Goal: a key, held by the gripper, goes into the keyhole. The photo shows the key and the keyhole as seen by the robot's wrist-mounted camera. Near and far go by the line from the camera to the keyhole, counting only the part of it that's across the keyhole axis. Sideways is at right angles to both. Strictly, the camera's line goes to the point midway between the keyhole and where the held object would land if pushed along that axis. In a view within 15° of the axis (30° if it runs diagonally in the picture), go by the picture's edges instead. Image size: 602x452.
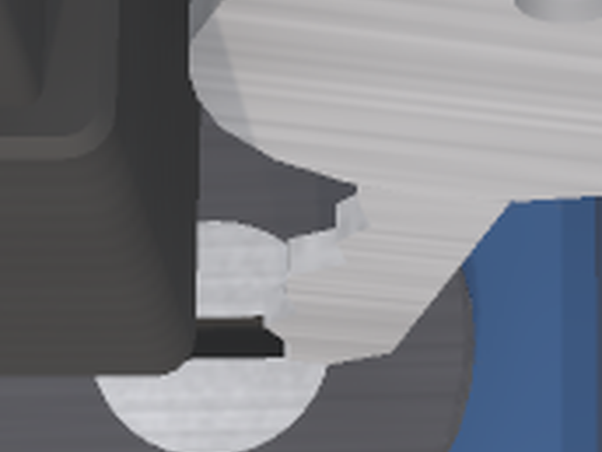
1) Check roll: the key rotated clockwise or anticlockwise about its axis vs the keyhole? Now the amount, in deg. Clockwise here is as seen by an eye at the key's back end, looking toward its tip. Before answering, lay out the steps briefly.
Across its tip, its midline runs from [289, 343] to [330, 347]
Matched to the keyhole, that would run from [289, 343] to [330, 347]
So it's rolled about 0°
=> 0 deg
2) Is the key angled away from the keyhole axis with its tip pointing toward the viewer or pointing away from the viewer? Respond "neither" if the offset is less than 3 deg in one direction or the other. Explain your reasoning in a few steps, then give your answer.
Tip at [309, 345]
30 mm back along its center line: [444, 145]
If it were straight, that would be at [206, 121]
The difference has a component of 114.0 px toward the viewer
At about 21.61 px/mm, that's 114.0 / 21.61 = 5.3 mm
Its back end leans asin(5.3 / 30) = 10° that way, so its tip points away from the viewer
=> Away
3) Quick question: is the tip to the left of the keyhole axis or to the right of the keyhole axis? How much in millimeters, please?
Right, 4.8 mm
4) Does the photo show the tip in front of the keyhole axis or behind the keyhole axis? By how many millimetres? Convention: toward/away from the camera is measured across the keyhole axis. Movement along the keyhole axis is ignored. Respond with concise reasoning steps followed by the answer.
Tip at [309, 345], keyhole at [210, 338]
Gap along the axis ≈ 2.0 mm
Pushed straight in, it lands at [315, 356]
Its miss has a component of 64.6 px toward the viewer
Scale that way ≈ 16.78 px/mm
Offset = 64.6 / 16.78 = 3.8 mm
=> In front, 3.8 mm
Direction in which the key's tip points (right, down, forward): [-0.28, 0.10, 0.96]
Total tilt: 20 deg
